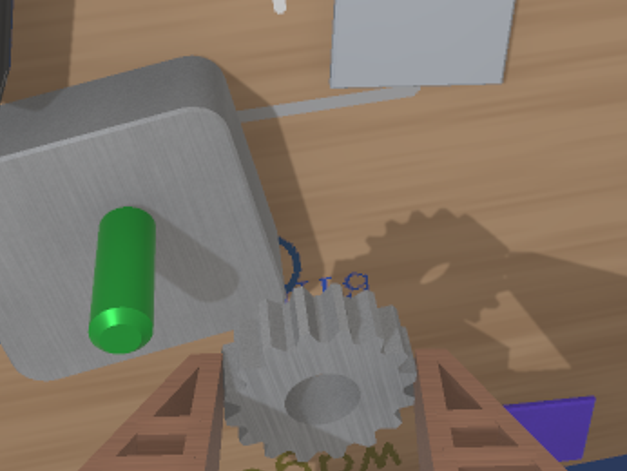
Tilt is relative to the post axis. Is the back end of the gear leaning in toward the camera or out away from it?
away

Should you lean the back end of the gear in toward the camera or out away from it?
toward

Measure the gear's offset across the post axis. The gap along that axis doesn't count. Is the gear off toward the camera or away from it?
away

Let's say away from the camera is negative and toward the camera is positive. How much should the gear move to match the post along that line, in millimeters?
+1.8 mm

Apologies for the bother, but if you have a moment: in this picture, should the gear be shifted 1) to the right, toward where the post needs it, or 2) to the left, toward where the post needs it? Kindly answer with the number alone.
2

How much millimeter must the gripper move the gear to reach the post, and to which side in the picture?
29.4 mm to the left

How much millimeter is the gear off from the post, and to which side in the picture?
29.4 mm to the right
